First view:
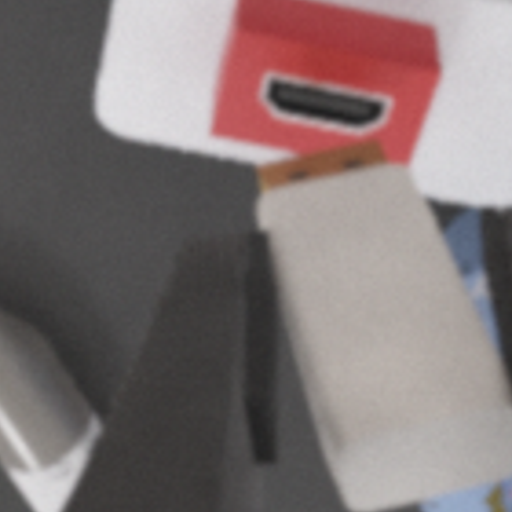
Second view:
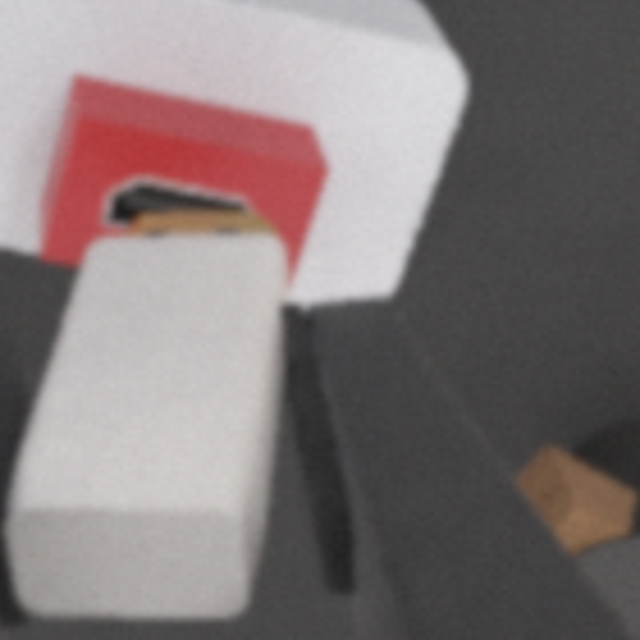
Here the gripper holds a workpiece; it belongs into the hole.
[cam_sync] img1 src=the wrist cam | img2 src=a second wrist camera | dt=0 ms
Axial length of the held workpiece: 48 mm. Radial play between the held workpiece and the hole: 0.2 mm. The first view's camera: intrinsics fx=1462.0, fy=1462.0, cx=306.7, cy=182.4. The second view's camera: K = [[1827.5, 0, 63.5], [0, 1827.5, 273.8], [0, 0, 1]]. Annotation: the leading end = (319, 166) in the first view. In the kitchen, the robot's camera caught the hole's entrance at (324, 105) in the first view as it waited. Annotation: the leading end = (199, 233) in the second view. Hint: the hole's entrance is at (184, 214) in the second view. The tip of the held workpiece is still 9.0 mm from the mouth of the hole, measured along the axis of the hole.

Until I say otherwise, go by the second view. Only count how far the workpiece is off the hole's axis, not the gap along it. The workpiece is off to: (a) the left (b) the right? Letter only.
b
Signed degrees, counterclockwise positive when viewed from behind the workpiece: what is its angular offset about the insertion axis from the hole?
+20
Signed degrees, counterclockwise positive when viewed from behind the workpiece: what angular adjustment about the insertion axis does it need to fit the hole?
-20
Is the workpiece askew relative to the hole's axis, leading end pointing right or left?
Right
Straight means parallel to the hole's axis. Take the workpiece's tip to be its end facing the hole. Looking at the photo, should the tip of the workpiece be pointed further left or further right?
It should be pointed further left.
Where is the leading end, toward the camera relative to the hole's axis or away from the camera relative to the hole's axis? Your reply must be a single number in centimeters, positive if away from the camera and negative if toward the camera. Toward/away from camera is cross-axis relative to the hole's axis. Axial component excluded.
-0.2
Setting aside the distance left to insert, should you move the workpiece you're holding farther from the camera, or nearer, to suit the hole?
Farther
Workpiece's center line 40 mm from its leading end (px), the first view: (409, 400)
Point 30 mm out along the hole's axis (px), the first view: (326, 269)
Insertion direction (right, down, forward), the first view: [0.00, -0.59, 0.80]
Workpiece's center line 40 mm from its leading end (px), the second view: (141, 495)
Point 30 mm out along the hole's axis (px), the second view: (217, 371)
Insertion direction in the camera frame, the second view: [-0.03, -0.45, 0.89]
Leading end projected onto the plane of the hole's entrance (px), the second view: (190, 192)
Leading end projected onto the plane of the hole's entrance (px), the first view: (319, 121)
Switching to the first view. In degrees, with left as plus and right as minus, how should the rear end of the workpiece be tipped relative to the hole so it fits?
+11°
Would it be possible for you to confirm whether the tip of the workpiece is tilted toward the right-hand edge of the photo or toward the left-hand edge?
It is tilted toward the left-hand edge.
